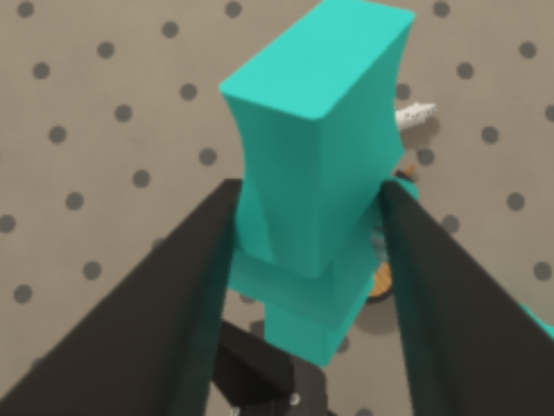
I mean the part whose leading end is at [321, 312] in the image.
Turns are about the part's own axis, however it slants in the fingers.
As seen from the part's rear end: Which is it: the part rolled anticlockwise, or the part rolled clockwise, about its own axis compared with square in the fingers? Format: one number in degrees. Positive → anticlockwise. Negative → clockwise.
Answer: -28
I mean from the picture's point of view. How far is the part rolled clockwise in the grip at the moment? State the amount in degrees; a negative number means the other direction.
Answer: 28
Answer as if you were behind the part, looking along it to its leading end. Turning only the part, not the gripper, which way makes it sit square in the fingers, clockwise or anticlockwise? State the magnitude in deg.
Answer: 28 degrees anticlockwise
